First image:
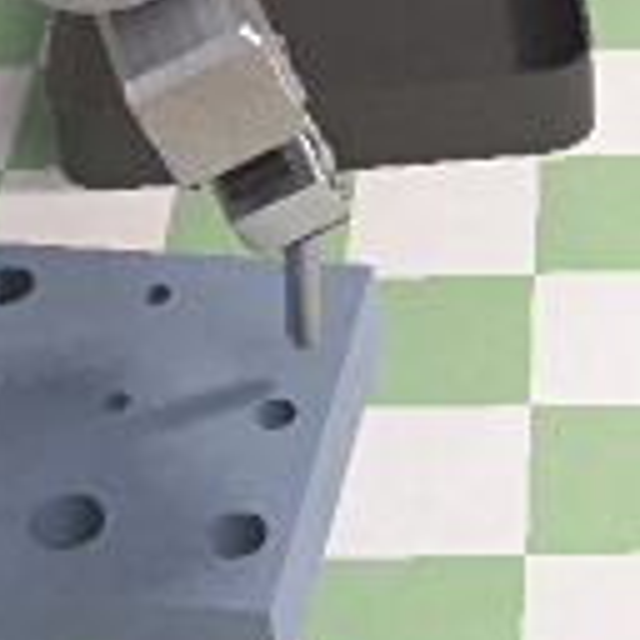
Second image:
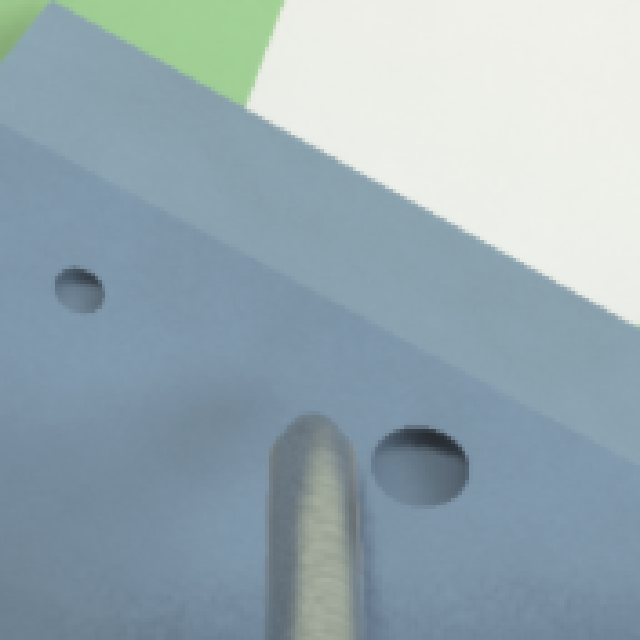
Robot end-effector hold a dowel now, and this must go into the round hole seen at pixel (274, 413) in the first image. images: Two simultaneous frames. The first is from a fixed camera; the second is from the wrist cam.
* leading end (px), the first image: (303, 343)
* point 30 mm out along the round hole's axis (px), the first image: (261, 327)
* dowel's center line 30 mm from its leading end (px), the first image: (301, 266)
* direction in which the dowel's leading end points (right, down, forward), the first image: [-0.02, 0.68, 0.74]
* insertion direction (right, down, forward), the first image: [0.07, 0.77, 0.63]
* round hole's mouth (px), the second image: (420, 467)
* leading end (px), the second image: (312, 431)
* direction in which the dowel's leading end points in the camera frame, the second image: [-0.03, -0.58, 0.81]
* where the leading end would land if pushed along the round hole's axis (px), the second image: (328, 372)
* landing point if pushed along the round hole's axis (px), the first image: (308, 376)
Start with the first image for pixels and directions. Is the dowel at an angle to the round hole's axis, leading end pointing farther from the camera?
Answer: yes
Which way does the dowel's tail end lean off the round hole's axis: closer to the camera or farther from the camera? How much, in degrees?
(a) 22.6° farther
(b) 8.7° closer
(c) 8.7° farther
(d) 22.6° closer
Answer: b
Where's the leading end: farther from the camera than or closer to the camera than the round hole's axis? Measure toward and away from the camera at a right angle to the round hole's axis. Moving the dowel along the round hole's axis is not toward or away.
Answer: farther
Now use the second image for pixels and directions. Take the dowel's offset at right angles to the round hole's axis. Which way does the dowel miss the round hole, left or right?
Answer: left
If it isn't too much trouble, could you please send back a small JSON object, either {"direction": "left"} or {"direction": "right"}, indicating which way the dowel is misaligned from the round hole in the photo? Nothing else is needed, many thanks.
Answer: {"direction": "left"}
